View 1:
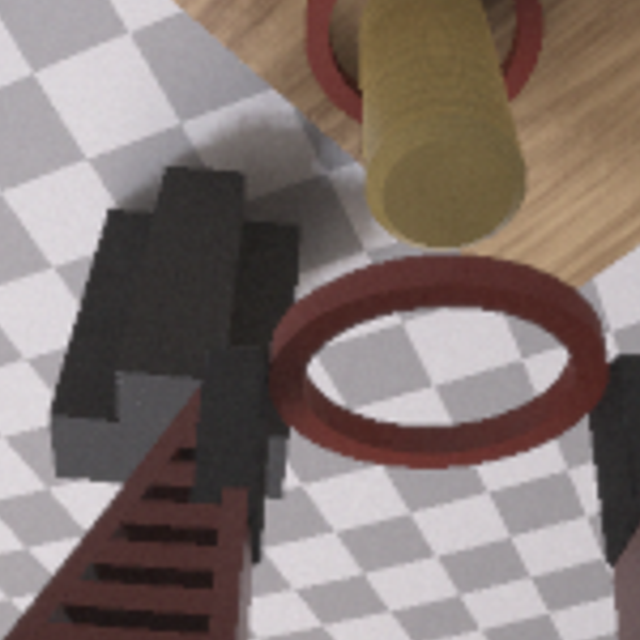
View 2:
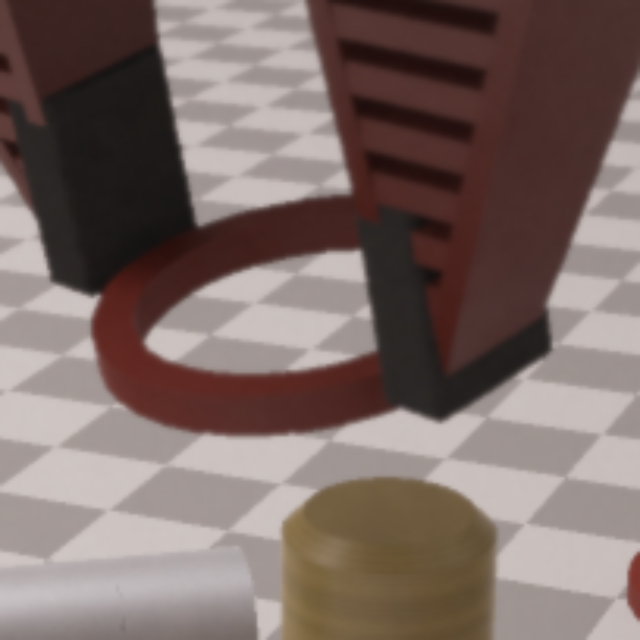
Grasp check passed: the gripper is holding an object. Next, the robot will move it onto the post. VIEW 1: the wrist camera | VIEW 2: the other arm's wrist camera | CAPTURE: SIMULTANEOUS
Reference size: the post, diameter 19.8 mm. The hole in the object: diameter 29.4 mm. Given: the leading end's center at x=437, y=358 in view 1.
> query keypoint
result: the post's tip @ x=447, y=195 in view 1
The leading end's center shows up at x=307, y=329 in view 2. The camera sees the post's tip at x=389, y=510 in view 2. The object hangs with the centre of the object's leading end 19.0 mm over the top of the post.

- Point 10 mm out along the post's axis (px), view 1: x=454, y=247
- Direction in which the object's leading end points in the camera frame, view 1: [0.04, -0.72, 0.69]
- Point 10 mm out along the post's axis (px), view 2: x=391, y=407
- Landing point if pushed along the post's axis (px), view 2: x=307, y=529
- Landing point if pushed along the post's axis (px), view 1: x=427, y=252

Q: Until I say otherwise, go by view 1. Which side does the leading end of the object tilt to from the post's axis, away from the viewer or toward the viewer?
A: Toward

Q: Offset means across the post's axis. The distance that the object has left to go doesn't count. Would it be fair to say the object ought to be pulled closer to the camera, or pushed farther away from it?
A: pulled

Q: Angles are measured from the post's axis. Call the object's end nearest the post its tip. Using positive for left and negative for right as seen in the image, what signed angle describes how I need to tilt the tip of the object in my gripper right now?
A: 2°

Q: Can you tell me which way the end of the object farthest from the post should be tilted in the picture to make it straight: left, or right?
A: Right
